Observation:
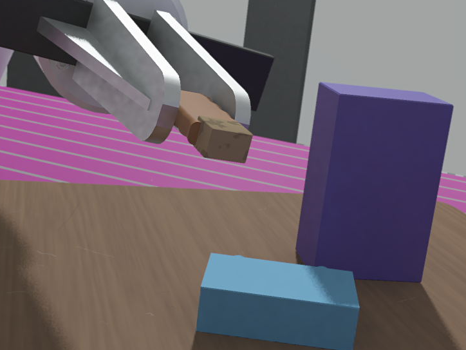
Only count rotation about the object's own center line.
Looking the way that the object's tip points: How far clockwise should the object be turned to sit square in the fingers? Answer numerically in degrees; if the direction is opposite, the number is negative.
-4.1
